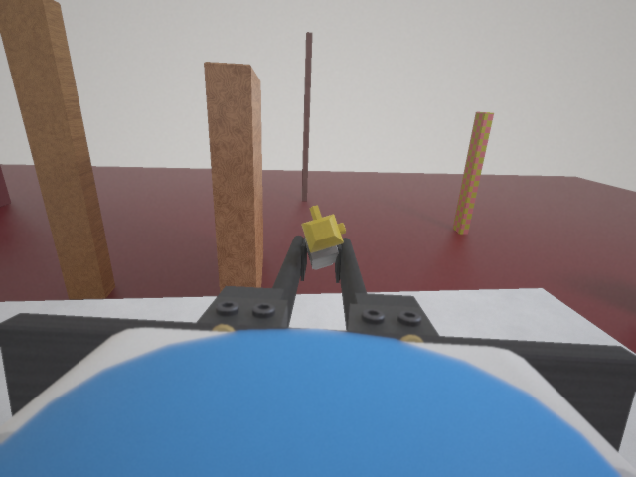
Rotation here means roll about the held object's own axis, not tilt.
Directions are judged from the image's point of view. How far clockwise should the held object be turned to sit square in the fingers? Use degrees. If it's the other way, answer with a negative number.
20

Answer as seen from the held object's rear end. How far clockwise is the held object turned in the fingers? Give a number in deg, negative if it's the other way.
-20

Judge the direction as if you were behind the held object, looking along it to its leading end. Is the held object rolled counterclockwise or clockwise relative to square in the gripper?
Counterclockwise
